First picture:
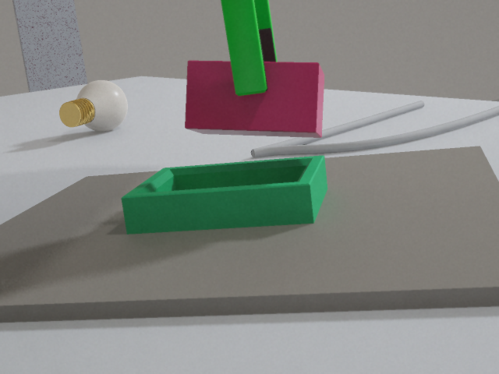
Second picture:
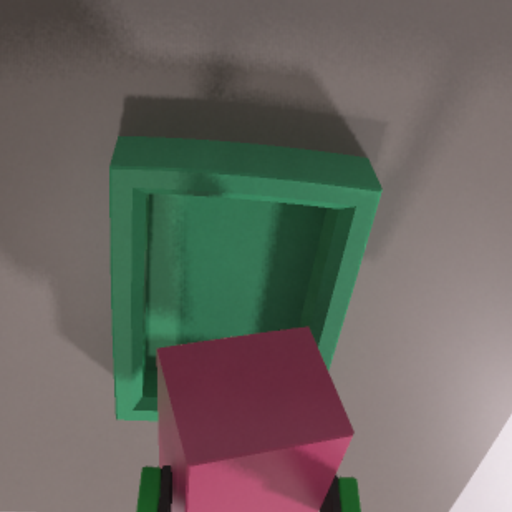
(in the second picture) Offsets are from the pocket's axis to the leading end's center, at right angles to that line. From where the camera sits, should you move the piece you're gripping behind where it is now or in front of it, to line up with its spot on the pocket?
In front
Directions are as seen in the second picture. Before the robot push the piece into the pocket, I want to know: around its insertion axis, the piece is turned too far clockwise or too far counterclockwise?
Too far counterclockwise
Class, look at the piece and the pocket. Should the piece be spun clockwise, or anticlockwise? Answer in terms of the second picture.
clockwise
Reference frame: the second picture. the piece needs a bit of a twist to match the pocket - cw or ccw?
cw
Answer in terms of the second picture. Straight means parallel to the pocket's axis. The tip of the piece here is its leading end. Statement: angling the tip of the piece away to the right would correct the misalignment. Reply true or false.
true
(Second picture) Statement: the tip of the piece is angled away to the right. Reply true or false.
false
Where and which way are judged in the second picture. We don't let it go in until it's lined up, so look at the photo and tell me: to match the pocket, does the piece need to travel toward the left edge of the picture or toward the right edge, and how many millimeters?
Toward the right edge, 1.5 mm
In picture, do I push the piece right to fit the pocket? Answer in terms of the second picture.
Yes
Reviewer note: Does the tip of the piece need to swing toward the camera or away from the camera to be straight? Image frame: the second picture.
The tip needs to swing 8.4° away from the camera.
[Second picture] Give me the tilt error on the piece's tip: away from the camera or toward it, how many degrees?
Toward the camera, 8.4°
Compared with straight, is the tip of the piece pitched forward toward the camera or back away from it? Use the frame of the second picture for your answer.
The tip is pitched forward toward the camera.
